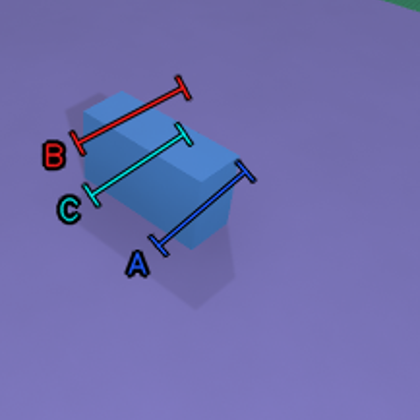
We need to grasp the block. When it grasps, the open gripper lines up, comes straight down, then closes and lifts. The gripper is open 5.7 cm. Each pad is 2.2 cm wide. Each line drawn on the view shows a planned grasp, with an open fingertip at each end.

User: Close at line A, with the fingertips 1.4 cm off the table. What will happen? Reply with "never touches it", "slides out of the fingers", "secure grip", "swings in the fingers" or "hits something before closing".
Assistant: secure grip
